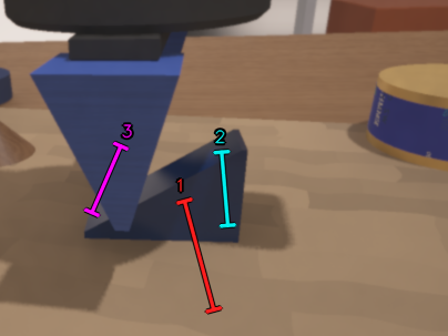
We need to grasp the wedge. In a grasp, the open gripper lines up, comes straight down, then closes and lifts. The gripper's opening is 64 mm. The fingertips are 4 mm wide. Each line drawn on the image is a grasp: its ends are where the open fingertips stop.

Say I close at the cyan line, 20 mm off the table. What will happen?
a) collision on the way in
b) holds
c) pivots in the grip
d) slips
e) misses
b
